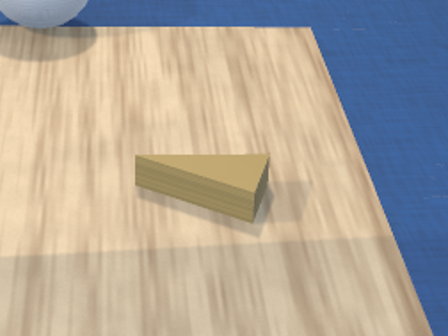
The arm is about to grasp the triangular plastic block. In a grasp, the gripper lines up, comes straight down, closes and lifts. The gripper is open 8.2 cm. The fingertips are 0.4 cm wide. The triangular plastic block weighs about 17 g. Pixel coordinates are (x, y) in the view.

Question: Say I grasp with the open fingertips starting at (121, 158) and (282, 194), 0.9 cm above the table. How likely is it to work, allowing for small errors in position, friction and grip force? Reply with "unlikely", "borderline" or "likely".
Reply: borderline
